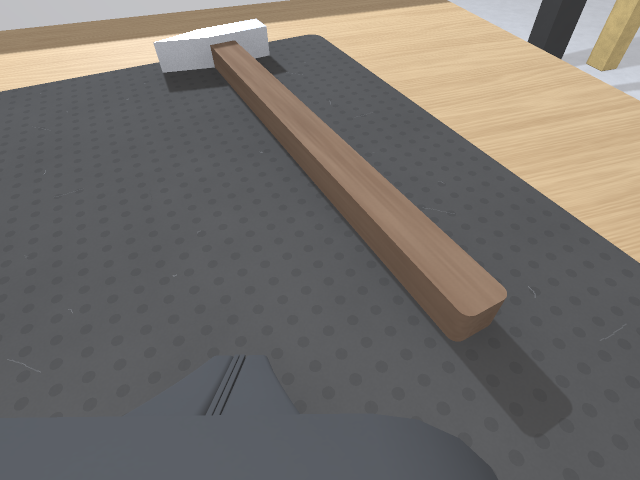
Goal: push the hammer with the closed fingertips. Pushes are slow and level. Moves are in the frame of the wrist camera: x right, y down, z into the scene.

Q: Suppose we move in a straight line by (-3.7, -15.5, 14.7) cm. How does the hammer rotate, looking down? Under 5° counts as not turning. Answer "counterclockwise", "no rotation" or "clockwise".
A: counterclockwise
